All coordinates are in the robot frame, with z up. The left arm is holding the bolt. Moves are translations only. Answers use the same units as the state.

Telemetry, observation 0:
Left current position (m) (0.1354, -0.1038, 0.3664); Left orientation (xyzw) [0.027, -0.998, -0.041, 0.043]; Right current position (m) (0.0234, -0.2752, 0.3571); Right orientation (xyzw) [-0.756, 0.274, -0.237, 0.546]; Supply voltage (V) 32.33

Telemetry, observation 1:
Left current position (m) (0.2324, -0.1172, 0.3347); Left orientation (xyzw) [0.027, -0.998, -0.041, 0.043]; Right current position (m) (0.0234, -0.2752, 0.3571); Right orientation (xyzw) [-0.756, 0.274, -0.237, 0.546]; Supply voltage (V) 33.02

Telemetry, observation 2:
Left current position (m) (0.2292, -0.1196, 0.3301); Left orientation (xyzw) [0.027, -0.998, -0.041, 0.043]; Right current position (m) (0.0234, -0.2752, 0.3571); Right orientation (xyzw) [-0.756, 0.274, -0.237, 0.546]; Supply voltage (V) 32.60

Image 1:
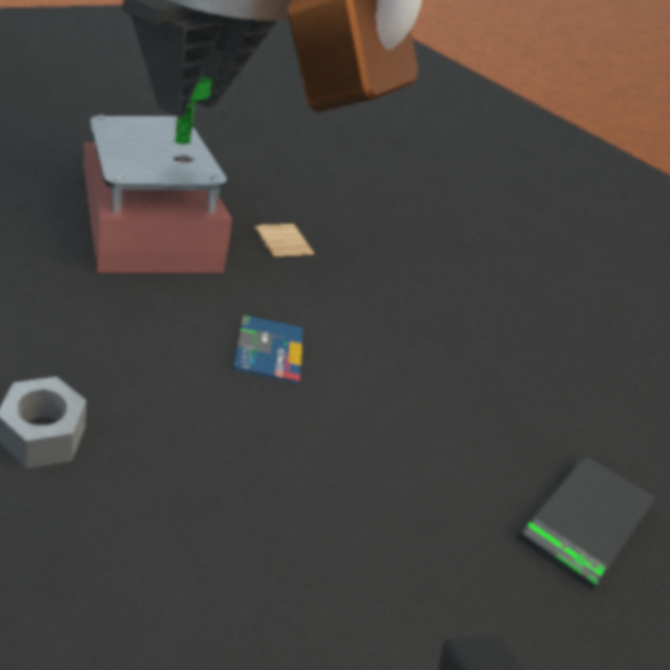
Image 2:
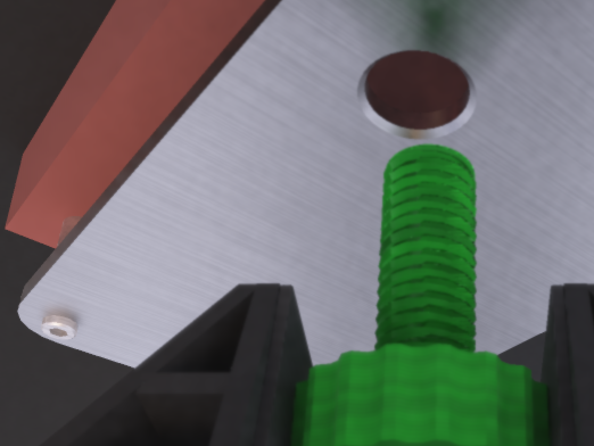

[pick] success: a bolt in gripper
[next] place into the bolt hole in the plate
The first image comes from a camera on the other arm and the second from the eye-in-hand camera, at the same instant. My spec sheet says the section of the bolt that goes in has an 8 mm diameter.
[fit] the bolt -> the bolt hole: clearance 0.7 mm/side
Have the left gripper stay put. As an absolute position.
(0.2292, -0.1196, 0.3301)
